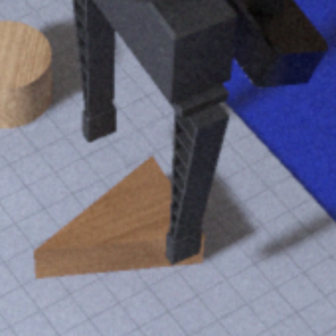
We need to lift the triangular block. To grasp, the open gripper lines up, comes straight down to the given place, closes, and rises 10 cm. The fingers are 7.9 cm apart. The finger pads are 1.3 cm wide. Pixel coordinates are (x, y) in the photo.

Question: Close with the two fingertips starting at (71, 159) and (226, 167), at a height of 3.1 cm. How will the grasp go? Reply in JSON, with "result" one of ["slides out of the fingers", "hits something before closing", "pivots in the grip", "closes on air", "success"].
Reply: {"result": "closes on air"}
